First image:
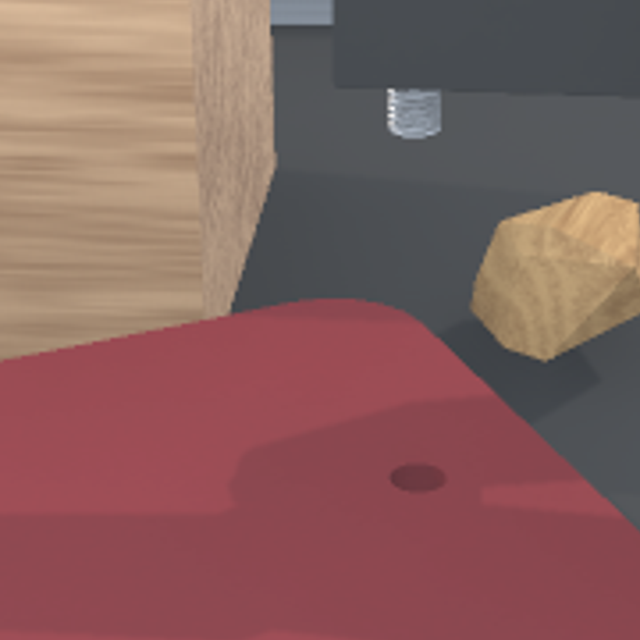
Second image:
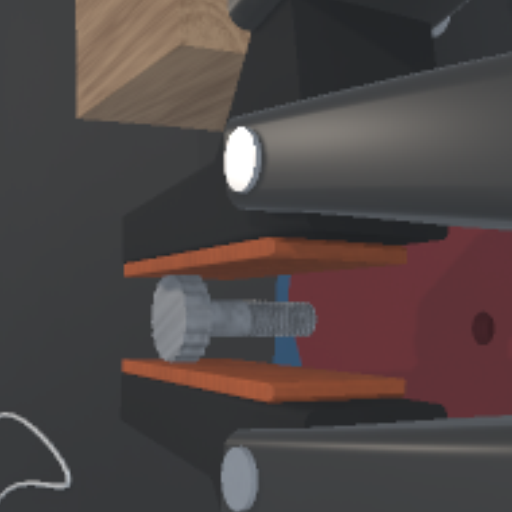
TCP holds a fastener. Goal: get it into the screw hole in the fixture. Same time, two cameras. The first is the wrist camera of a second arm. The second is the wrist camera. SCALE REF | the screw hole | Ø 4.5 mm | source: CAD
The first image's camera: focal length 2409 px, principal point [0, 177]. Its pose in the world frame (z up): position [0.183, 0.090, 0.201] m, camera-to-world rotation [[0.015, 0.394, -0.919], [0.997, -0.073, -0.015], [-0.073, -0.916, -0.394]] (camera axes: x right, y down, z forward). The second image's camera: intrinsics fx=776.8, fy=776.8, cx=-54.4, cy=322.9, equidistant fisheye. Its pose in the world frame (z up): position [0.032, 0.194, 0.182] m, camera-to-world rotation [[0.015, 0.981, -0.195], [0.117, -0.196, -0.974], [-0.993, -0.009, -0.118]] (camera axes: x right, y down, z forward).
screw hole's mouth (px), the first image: [418, 477]
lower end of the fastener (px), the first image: [415, 128]
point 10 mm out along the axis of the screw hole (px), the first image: [417, 366]
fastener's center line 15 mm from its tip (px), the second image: [192, 318]
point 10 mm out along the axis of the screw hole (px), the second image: [431, 328]
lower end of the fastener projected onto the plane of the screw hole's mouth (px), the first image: [417, 472]
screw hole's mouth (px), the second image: [483, 328]
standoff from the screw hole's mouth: 29.7 mm
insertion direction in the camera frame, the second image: [0.99, 0.01, 0.12]
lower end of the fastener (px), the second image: [307, 319]
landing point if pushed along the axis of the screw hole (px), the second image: [482, 321]
